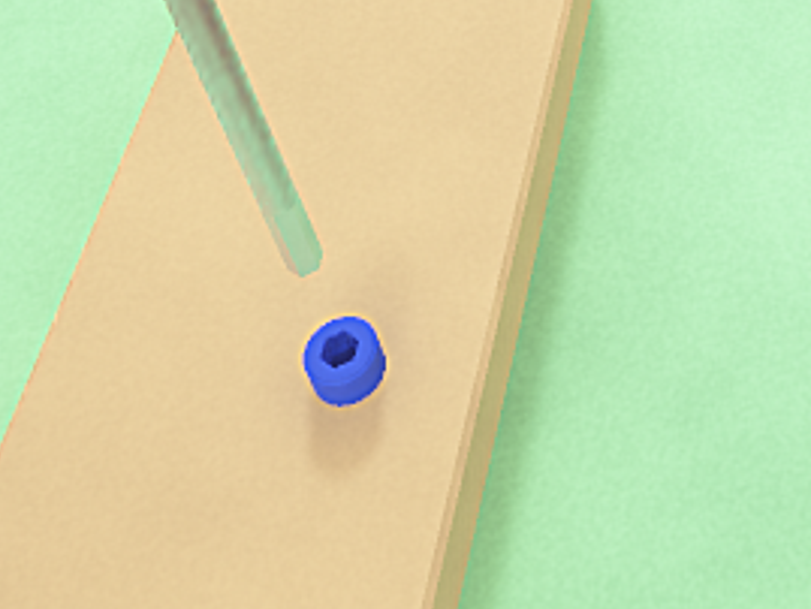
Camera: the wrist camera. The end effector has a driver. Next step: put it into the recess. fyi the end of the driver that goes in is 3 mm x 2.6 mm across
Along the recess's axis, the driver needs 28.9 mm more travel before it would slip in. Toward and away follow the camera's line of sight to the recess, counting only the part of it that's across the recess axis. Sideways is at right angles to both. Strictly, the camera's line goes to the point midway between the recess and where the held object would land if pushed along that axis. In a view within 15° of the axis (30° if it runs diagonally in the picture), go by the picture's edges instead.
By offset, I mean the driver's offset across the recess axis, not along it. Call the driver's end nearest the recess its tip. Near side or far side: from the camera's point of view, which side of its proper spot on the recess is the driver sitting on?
Near side
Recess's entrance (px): (339, 349)
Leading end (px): (306, 262)
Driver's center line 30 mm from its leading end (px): (213, 52)
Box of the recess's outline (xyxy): [320, 331, 358, 366]
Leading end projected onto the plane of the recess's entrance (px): (374, 416)
